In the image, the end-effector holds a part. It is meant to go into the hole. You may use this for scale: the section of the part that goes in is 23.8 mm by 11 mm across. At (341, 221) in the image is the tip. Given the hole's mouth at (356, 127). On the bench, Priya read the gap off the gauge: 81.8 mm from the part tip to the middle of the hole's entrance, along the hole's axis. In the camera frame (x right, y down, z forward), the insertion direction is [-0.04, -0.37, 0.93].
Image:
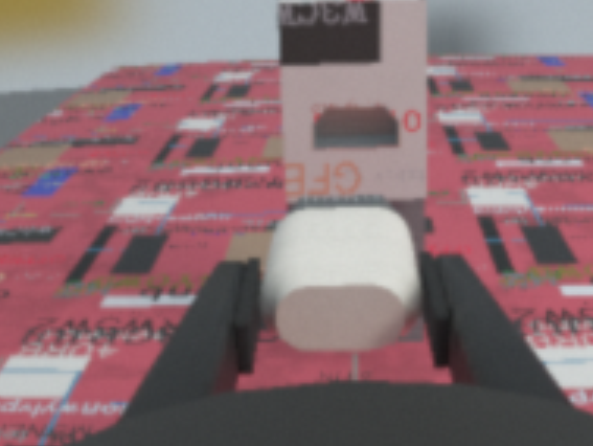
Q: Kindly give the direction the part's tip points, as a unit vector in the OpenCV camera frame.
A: [-0.02, -0.33, 0.94]
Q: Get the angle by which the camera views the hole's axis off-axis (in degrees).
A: 14°
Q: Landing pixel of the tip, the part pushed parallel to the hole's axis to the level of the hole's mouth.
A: (337, 127)
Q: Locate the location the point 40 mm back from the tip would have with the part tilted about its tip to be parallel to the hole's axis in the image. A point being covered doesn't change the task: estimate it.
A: (345, 303)
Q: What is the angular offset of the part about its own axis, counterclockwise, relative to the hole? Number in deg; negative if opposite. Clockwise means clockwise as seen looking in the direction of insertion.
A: 0
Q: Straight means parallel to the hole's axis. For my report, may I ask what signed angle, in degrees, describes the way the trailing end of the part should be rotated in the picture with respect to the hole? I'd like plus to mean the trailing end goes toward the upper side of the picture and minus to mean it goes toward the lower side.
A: -2°
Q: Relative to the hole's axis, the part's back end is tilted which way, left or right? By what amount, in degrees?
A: left, 1°
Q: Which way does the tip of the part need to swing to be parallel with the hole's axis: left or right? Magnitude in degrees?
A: left, 1°
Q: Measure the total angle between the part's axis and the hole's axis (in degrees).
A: 3°
